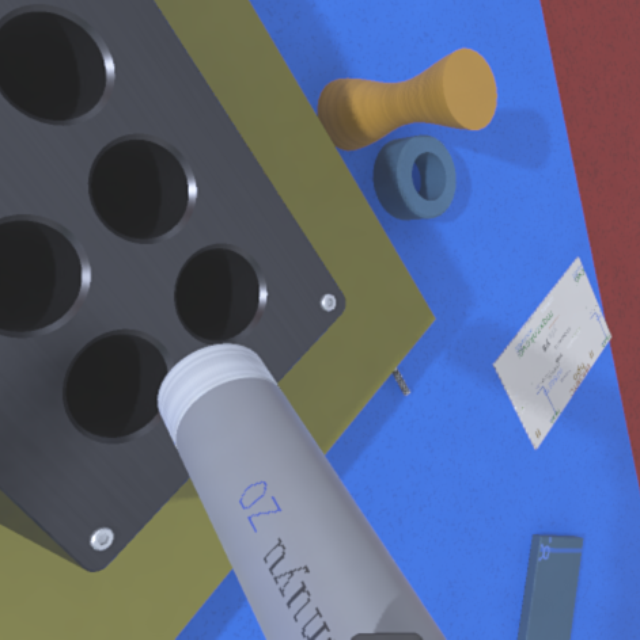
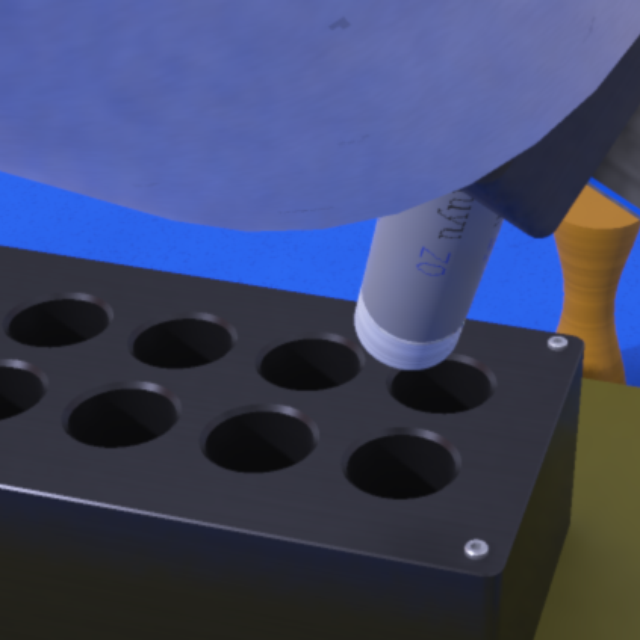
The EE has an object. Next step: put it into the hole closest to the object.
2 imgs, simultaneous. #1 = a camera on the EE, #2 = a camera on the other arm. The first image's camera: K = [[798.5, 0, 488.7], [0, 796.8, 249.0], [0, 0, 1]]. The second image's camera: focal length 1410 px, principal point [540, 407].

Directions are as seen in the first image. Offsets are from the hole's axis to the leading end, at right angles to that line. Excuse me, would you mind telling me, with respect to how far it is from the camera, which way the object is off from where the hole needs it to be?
Too far from the camera
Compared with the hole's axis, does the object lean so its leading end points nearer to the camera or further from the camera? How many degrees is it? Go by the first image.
1° further
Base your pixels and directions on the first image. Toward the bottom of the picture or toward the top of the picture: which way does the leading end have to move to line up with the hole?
down
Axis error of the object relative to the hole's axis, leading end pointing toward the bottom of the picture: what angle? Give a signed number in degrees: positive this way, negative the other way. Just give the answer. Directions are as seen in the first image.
-30
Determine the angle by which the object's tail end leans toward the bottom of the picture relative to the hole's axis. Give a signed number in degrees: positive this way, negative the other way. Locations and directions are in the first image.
30
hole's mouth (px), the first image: [122, 386]
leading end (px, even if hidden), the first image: [211, 385]
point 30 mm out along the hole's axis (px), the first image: [203, 401]
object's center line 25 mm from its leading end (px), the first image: [263, 478]
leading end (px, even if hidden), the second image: [406, 325]
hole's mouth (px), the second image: [401, 462]
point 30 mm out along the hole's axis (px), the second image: [400, 325]
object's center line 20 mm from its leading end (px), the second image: [424, 267]
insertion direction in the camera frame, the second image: [-0.05, 0.82, 0.57]
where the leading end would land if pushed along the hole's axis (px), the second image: [407, 451]
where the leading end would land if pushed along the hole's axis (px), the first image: [136, 373]
